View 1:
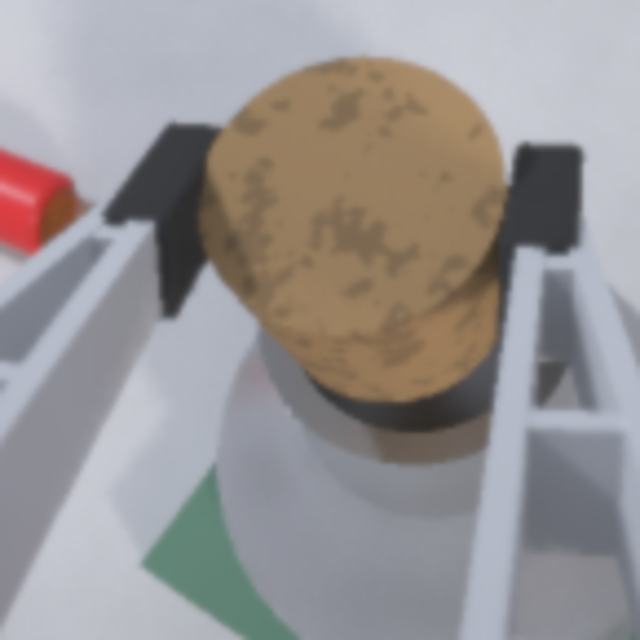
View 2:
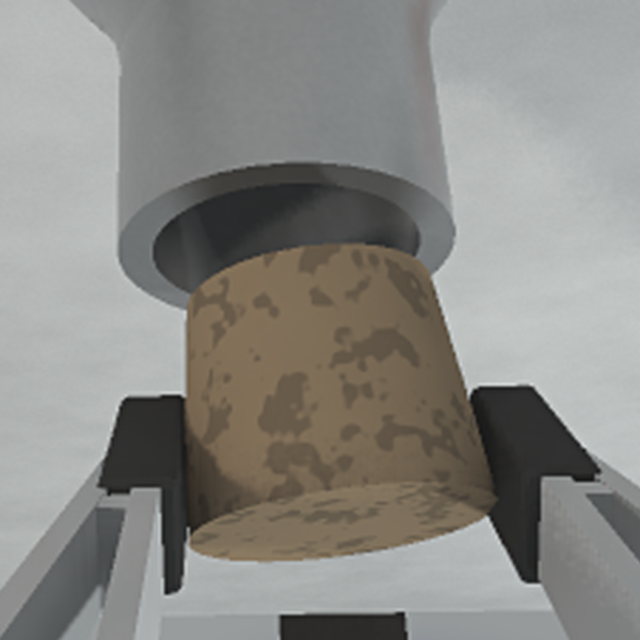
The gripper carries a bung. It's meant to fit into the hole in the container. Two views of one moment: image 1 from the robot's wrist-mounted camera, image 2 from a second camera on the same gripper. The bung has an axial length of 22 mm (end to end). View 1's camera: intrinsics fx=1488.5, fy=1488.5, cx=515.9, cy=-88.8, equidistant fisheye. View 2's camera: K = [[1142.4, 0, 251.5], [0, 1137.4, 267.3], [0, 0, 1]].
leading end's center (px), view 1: (392, 290)
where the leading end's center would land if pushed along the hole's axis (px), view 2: (305, 251)
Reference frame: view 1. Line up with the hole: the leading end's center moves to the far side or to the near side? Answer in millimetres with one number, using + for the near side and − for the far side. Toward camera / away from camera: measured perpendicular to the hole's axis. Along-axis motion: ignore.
0.6
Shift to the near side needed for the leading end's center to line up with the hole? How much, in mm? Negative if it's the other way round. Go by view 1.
0.6
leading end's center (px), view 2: (308, 300)
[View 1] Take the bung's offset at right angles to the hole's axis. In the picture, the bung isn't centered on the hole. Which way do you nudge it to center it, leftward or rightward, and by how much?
Rightward, 1.8 mm
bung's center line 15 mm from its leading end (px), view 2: (330, 447)
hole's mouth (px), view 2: (286, 252)
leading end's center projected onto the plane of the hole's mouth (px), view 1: (398, 309)
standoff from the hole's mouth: 5.4 mm
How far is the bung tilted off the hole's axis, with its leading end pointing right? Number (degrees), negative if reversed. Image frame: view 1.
3
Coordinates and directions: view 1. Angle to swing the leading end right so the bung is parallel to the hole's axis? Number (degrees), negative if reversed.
-3
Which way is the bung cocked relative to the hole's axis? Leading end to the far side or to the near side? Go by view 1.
near side
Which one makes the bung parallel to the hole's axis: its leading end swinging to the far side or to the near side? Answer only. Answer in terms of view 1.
far side
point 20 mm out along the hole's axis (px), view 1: (397, 233)
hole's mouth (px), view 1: (416, 311)
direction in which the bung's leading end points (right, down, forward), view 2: [-0.11, -0.90, 0.43]
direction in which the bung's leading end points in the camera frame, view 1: [0.10, 0.62, 0.78]
